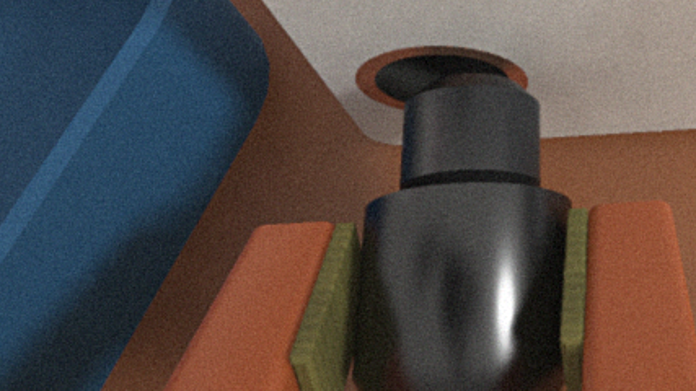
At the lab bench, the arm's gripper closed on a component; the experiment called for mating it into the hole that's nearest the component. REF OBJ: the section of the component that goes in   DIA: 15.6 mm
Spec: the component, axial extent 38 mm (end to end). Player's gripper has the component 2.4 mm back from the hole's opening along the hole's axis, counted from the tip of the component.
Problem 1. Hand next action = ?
Tilt the component's back end 4 degrees closer to the camera, pivoting on its tip. Shift the component 3.6 mm left and 3.6 mm farther from the camera. Then push it straight in.
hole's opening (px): (443, 82)
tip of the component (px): (473, 89)
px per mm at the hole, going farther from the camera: 3.4
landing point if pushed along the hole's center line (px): (474, 70)
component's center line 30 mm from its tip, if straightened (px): (460, 360)
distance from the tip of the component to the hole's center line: 5.1 mm
